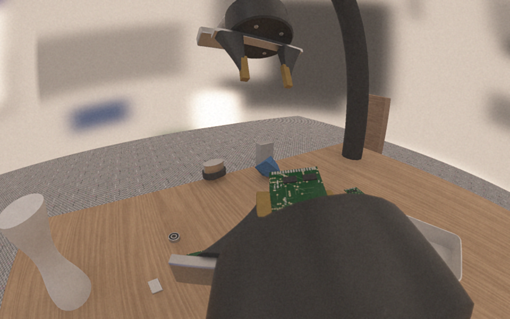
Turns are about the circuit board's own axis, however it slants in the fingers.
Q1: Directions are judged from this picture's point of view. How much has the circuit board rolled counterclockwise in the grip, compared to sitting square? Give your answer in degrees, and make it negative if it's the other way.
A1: 10
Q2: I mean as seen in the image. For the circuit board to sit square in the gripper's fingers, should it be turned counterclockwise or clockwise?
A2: Clockwise
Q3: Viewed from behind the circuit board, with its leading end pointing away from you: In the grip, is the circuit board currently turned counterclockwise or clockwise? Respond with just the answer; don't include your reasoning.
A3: Counterclockwise
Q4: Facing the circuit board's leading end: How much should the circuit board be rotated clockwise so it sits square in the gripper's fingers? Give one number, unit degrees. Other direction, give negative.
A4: -10
